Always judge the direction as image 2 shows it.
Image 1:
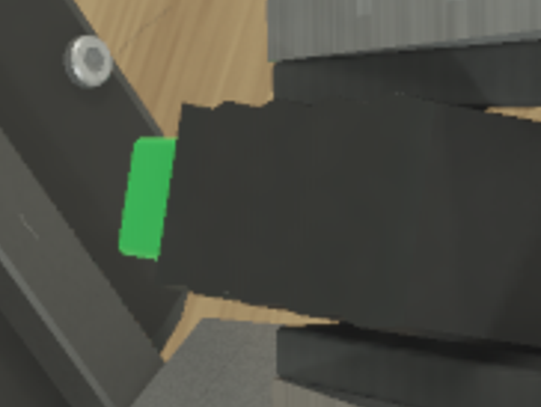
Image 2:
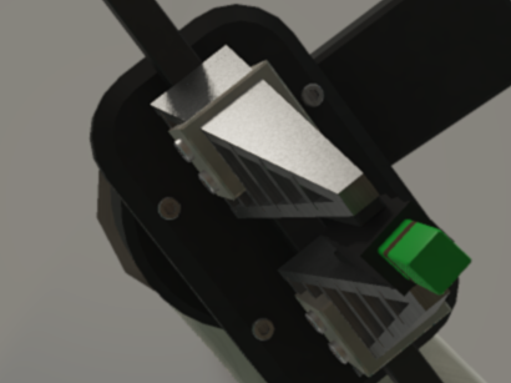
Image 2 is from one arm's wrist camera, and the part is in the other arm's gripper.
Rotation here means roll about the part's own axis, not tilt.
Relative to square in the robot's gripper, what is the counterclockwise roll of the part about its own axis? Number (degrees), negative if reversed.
10.2
